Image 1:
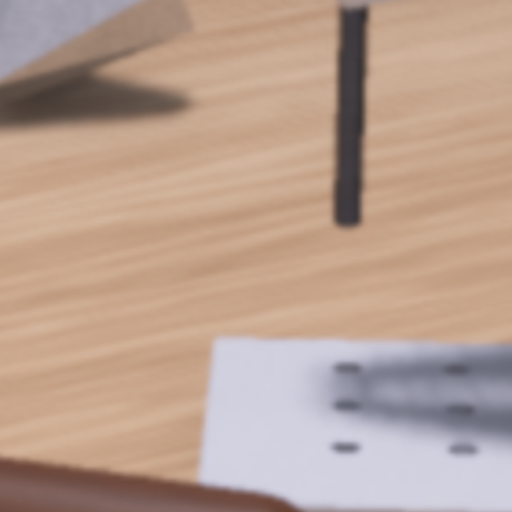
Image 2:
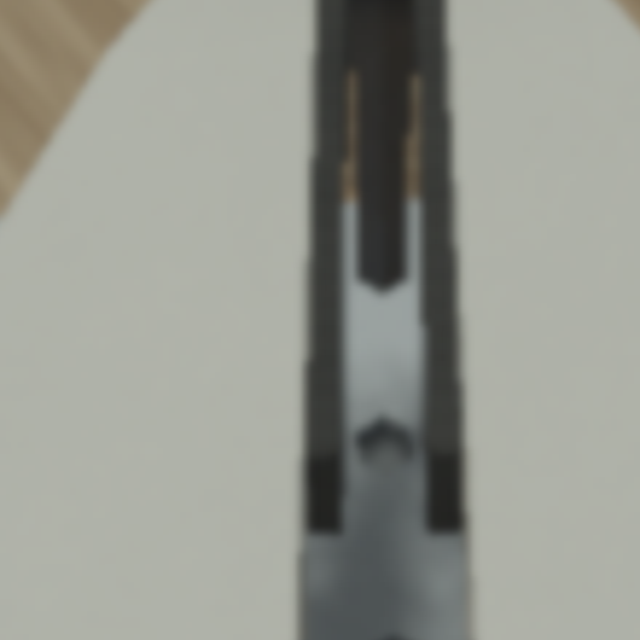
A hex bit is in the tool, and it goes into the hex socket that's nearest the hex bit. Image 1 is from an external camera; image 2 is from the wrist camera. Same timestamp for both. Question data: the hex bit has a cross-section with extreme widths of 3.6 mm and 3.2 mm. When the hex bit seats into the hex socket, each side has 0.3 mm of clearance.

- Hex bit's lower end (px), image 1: (347, 224)
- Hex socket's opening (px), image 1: (346, 406)
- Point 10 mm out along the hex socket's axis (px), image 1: (348, 332)
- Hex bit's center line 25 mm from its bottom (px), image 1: (353, 29)
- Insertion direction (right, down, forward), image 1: [0.03, 0.92, 0.40]
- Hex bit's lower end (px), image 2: (382, 268)
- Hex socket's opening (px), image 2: (384, 445)
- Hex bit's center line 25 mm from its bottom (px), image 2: (381, 47)
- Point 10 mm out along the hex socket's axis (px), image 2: (383, 381)
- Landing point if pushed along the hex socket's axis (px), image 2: (384, 436)
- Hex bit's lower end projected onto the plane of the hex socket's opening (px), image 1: (341, 406)

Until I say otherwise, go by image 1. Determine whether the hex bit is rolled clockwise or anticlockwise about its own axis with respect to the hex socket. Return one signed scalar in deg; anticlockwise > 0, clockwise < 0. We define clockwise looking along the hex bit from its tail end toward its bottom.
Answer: -2

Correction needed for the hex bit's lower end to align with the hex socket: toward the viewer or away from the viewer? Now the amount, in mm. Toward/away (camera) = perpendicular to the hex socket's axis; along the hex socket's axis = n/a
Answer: 0.0 mm

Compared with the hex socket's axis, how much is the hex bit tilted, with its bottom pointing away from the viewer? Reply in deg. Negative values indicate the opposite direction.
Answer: 0

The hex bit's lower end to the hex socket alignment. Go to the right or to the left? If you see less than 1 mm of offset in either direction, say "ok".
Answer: ok
